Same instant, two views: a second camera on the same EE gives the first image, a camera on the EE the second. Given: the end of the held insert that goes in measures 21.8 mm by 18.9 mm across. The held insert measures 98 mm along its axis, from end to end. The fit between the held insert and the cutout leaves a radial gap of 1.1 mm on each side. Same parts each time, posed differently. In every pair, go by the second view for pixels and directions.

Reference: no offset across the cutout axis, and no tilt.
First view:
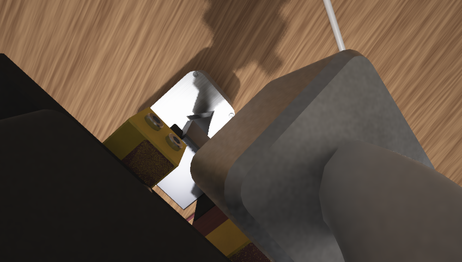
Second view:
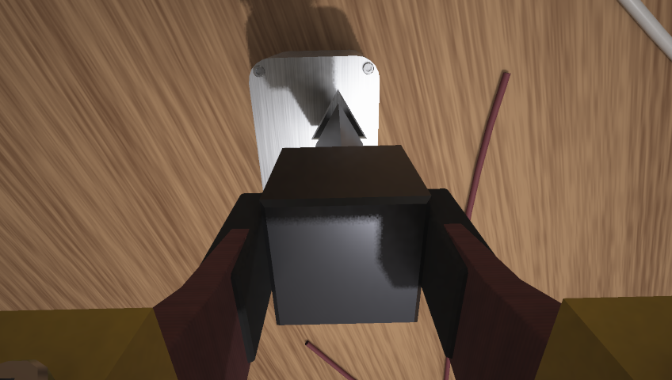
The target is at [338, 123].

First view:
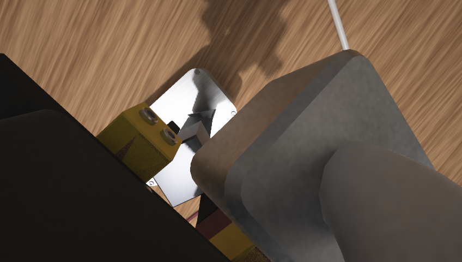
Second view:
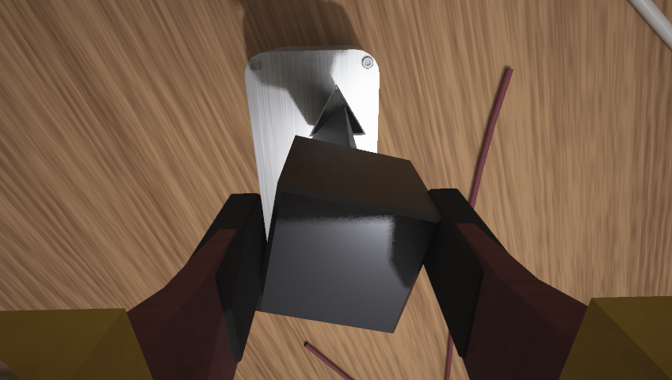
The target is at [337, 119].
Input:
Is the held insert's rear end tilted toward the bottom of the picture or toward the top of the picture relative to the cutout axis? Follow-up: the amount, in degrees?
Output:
0.0°

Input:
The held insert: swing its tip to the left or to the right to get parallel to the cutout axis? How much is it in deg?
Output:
0.0°

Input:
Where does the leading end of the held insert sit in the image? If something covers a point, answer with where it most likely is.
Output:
[337, 130]

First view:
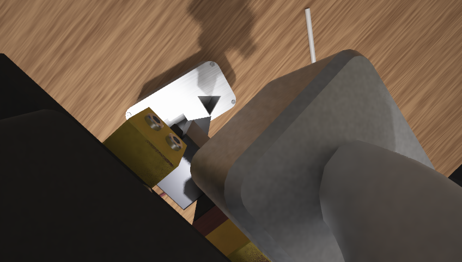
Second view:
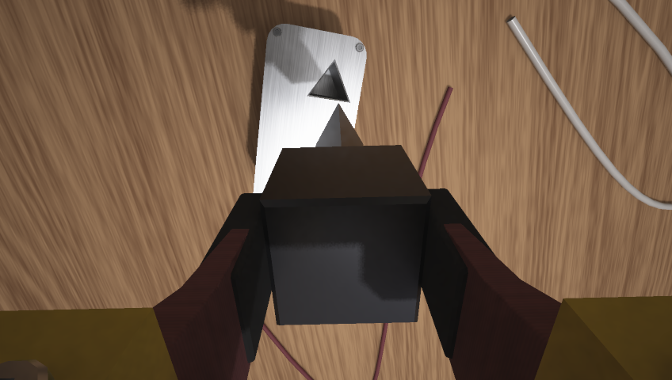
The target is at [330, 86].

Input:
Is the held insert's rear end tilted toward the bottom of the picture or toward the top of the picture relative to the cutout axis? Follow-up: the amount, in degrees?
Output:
7.0° down

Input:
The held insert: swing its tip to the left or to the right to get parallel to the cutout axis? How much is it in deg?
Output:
7.4° left

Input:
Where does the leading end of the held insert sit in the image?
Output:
[339, 130]

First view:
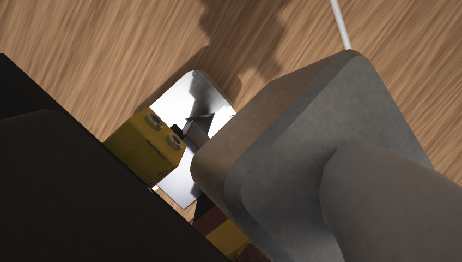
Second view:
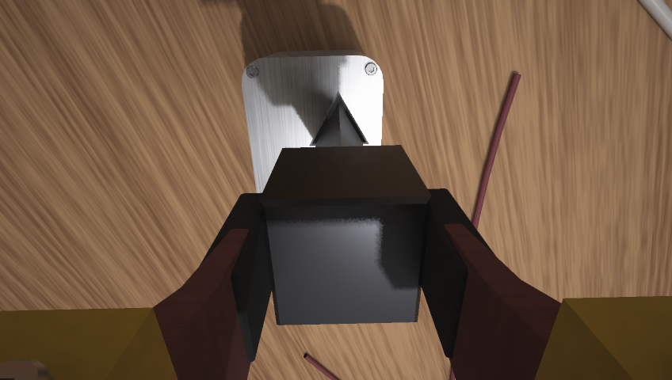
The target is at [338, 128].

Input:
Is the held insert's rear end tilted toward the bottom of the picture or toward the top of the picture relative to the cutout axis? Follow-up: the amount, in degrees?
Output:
0.3° down

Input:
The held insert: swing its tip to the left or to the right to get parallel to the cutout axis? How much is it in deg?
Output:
0.0°

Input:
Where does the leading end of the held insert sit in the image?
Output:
[339, 130]

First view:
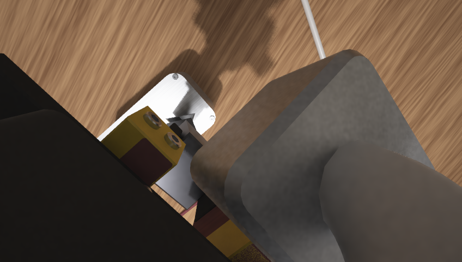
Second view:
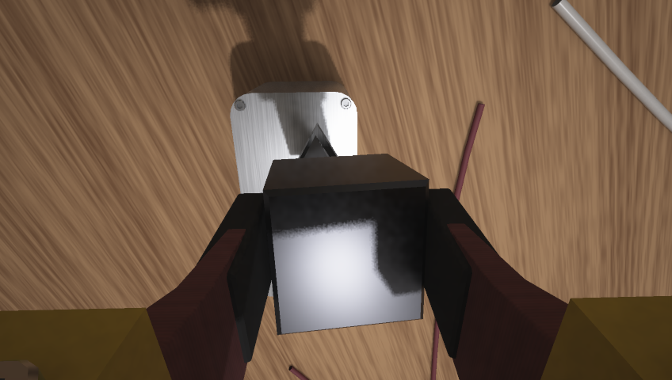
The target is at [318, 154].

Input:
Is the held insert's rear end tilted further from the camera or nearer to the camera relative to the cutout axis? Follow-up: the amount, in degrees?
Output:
7.5° nearer

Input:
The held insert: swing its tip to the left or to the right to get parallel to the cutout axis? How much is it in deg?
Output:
4.3° right

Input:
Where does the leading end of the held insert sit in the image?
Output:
[316, 162]
